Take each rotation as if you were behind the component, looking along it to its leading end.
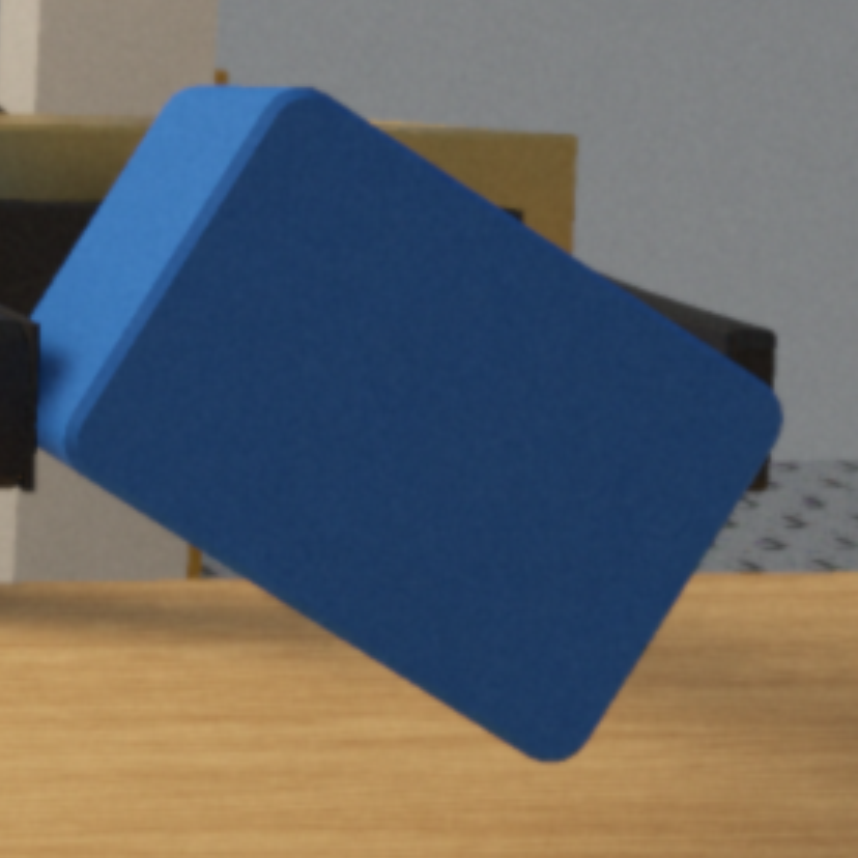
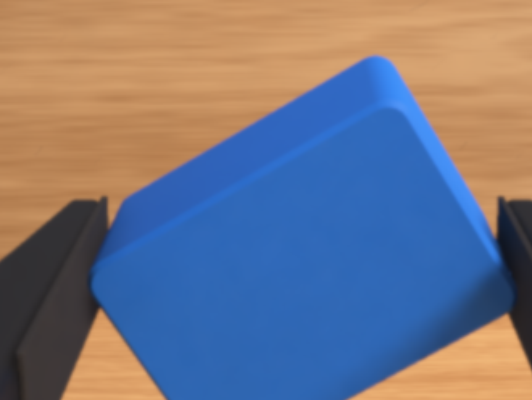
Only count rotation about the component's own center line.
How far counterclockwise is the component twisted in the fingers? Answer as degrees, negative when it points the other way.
+31.2
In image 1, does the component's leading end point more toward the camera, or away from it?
toward
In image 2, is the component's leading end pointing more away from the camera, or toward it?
away
